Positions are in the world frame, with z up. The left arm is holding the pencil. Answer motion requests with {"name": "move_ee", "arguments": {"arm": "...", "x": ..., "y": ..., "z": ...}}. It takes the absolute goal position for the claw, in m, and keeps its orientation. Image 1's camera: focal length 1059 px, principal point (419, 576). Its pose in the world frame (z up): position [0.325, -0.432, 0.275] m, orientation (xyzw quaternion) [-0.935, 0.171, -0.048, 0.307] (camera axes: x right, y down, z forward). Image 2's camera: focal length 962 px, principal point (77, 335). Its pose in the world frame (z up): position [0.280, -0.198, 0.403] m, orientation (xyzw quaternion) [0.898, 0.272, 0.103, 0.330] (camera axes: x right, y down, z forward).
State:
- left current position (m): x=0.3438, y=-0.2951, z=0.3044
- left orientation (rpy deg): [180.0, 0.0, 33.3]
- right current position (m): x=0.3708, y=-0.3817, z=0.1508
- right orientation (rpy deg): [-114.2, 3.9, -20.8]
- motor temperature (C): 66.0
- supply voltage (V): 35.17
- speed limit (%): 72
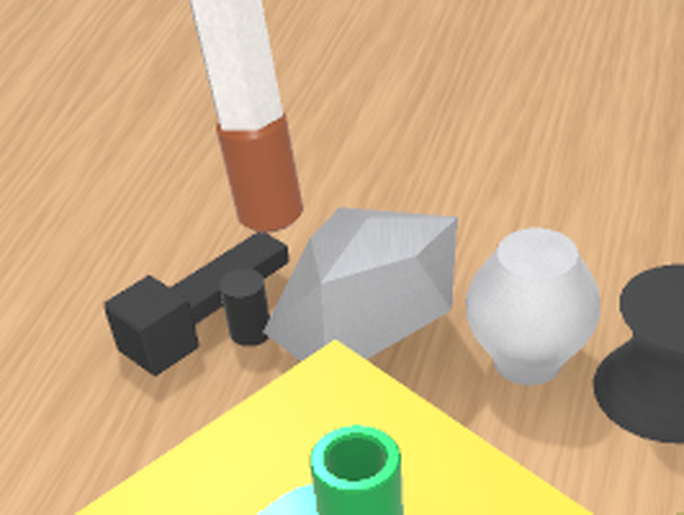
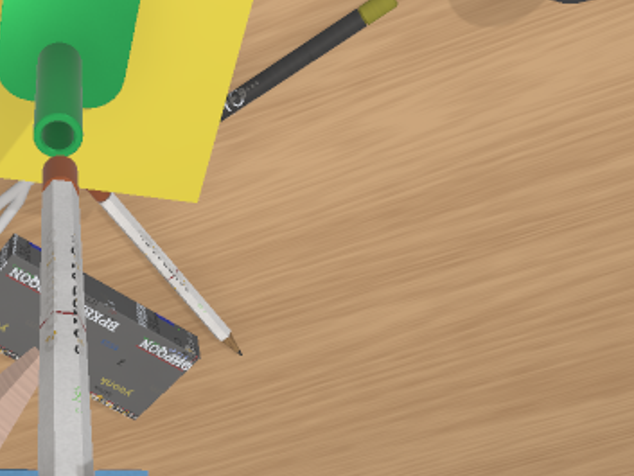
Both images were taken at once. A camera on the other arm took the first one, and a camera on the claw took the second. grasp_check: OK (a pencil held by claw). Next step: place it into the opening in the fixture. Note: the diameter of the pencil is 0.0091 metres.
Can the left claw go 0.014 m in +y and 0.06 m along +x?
{"name": "move_ee", "arguments": {"arm": "left", "x": 0.4038, "y": -0.2811, "z": 0.3044}}
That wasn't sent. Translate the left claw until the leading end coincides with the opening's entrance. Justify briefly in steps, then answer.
Now at x=0.3438, y=-0.2951, z=0.3044
Move by x=0.0059, y=-0.0106, z=-0.0395
x: 0.3438 + 0.0059 = 0.3497
y: -0.2951 - 0.0106 = -0.3057
z: 0.3044 - 0.0395 = 0.2649
Final answer: {"name": "move_ee", "arguments": {"arm": "left", "x": 0.3497, "y": -0.3057, "z": 0.2649}}
